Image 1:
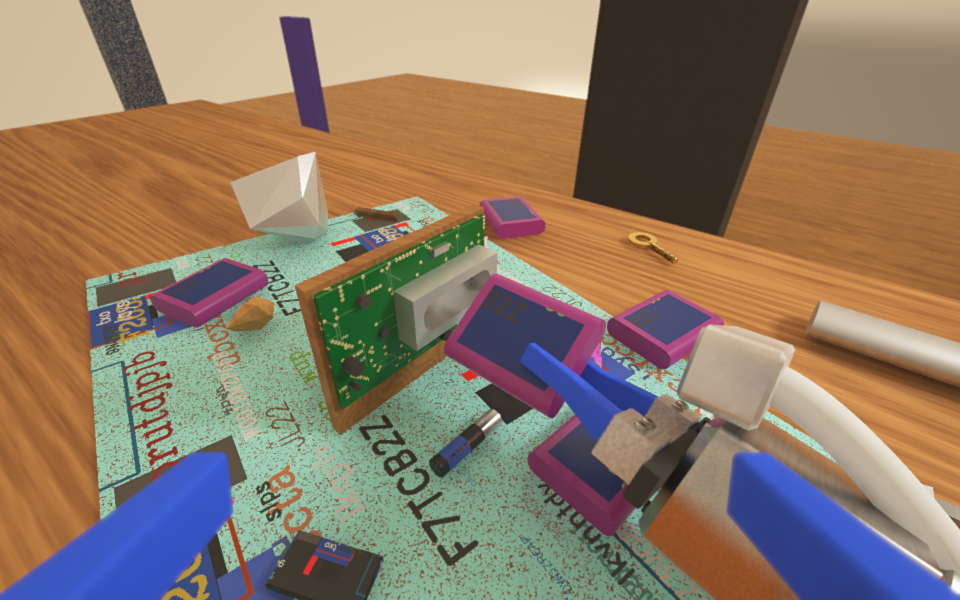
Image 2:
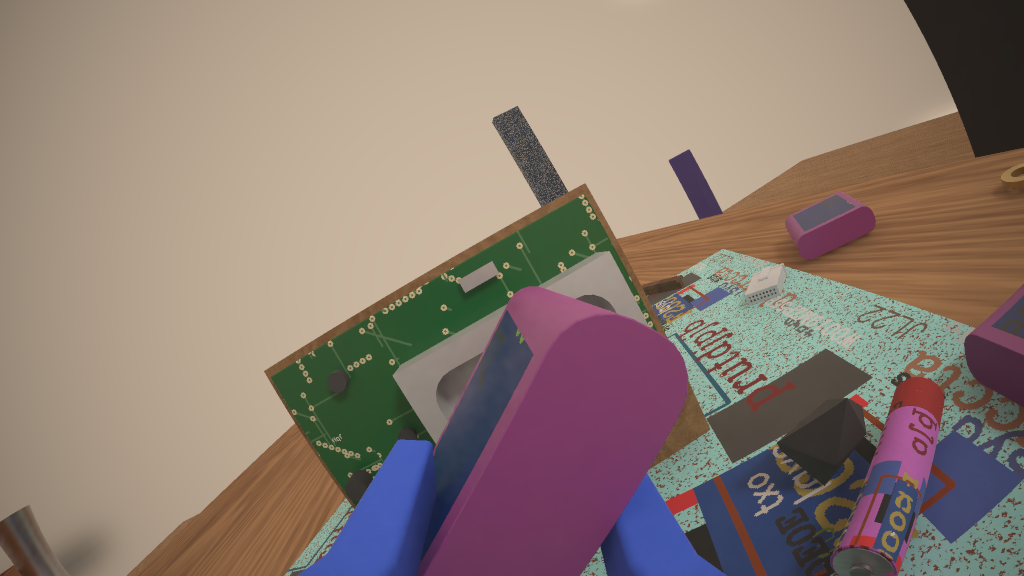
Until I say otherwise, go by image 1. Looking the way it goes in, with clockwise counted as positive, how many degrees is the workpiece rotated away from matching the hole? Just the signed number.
-33
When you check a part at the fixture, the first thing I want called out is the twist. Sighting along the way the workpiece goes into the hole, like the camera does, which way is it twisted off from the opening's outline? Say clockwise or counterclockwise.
counterclockwise
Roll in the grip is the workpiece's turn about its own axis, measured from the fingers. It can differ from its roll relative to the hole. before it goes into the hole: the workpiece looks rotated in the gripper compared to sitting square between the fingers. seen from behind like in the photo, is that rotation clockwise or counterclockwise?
clockwise
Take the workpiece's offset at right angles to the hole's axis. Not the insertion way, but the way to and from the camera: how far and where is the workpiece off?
7.7 mm too close to the camera
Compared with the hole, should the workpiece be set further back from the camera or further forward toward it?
Further back
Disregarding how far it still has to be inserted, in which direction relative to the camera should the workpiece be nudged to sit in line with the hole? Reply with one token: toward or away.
away
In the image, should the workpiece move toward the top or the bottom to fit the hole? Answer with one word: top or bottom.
top
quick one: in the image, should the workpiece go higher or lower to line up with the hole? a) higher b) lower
a
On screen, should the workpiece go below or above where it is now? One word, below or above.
above
